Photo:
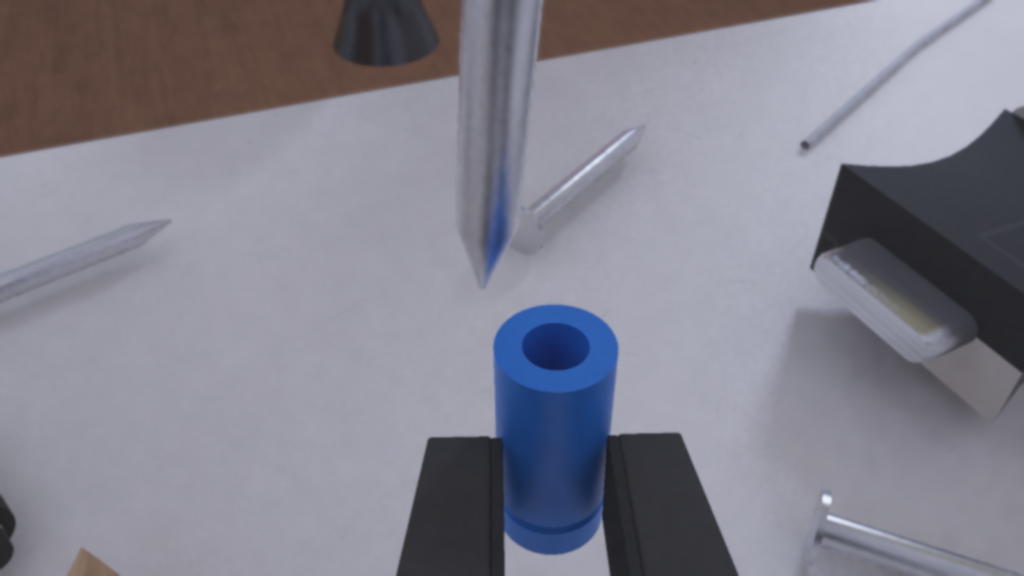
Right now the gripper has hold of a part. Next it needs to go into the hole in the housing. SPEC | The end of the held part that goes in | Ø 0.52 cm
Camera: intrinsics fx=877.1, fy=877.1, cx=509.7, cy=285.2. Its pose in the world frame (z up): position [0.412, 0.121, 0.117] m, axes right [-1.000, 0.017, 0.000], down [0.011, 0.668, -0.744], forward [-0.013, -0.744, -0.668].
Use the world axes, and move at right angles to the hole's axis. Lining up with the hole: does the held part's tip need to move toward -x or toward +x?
-x

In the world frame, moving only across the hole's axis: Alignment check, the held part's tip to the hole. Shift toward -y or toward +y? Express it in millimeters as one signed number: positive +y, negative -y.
5.5

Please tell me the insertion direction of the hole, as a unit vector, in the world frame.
[-0.01, 0.02, -1.00]

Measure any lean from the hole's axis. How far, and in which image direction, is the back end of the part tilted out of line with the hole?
4° to the right

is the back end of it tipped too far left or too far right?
right

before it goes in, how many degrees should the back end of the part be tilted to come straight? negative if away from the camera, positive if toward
-7°

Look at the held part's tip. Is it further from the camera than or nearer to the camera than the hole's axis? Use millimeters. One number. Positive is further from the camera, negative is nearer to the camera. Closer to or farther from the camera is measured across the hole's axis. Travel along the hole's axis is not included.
5.4

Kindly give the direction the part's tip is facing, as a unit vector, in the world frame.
[0.07, -0.09, -0.99]

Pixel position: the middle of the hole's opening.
(555, 346)

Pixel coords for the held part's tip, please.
(482, 286)

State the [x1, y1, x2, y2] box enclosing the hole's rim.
[521, 322, 589, 370]

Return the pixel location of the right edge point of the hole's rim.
(589, 345)

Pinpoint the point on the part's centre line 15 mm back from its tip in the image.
(491, 148)

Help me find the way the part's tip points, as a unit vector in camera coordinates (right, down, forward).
[-0.07, 0.68, 0.73]

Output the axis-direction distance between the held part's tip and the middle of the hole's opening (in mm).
1.9 mm

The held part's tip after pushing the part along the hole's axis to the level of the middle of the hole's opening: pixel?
(483, 303)

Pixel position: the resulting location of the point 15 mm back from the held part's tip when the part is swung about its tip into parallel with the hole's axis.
(476, 134)

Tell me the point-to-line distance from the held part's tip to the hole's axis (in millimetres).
8.2 mm
